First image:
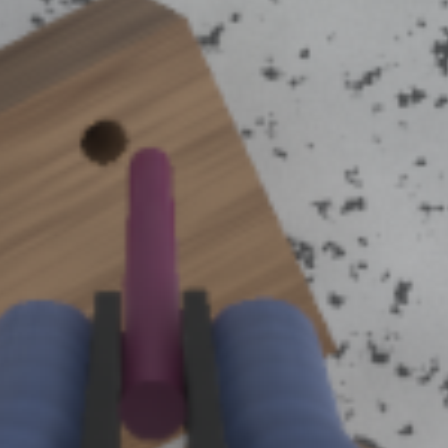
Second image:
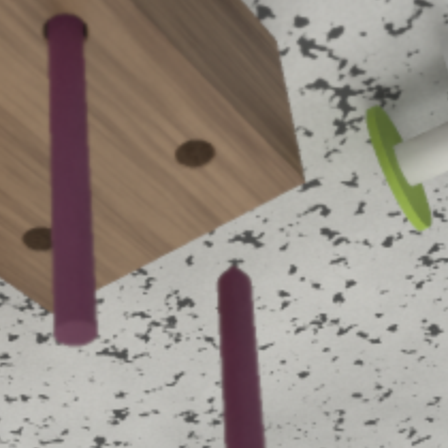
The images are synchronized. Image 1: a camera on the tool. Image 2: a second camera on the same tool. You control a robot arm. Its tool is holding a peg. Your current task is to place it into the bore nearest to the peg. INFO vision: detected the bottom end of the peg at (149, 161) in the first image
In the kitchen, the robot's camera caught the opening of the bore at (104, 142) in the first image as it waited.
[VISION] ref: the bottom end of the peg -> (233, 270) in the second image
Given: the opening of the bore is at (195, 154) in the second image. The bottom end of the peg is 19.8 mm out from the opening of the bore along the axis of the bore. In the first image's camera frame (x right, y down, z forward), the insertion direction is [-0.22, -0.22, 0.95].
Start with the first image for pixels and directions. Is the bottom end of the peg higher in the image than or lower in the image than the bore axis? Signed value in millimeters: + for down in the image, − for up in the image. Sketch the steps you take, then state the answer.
Tip at (149, 161), bore at (104, 142)
Gap along the axis ≈ 19.8 mm
Pushed straight in, it lands at (105, 118)
Its miss has a component of 24.7 px up in the image
Scale that way ≈ 8.88 px/mm
Offset = 24.7 / 8.88 = 2.8 mm
Answer: -2.8

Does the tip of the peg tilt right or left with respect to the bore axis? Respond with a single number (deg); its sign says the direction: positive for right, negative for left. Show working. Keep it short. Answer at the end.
Tip at (149, 161)
50 mm back along its center line: (152, 373)
If it were straight, that would be at (338, 343)
The difference has a component of 178.8 px left
At about 14.82 px/mm, that's 178.8 / 14.82 = 12.1 mm
Its rear end leans asin(12.1 / 50) = 14° that way, so its tip points right
Answer: 14

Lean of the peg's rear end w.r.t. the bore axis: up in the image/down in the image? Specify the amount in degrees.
Down, 2 degrees
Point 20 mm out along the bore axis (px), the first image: (148, 189)
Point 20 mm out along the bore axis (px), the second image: (210, 275)
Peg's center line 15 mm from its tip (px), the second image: (239, 355)
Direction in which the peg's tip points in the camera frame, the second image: [0.00, -0.62, 0.78]
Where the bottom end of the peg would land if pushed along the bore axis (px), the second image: (216, 151)
